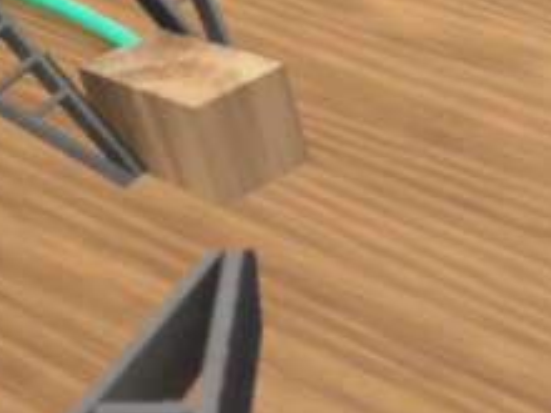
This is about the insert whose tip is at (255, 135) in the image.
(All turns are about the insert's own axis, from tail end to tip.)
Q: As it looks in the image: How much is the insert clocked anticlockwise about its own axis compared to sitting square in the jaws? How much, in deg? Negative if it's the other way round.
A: -14.1
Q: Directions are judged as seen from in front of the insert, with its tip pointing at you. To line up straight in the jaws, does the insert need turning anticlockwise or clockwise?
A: Anticlockwise
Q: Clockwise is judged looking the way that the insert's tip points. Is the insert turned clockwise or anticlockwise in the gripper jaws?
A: Anticlockwise
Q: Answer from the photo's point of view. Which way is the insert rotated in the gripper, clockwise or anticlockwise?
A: Clockwise
